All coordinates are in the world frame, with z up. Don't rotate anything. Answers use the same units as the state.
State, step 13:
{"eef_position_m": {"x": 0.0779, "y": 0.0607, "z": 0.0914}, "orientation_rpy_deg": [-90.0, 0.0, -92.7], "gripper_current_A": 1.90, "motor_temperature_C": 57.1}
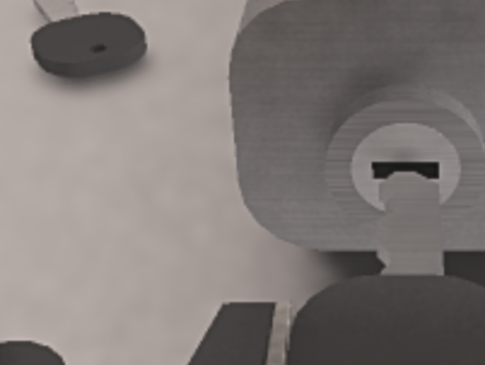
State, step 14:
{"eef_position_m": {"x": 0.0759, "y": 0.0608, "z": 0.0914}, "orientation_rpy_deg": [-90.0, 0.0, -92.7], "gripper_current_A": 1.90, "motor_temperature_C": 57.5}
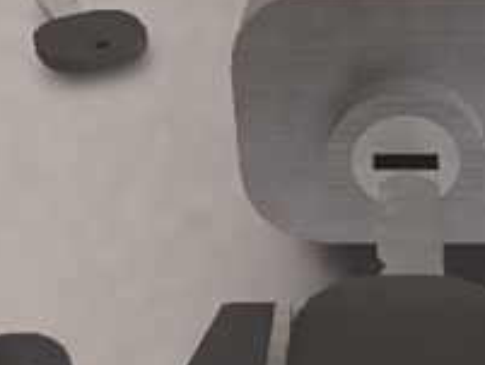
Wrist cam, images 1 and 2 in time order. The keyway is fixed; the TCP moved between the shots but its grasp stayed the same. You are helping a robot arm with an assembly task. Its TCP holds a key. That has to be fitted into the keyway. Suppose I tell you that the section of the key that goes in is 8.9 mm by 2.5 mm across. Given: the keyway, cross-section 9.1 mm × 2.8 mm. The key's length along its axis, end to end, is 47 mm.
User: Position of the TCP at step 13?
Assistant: {"x": 0.0779, "y": 0.0607, "z": 0.0914}
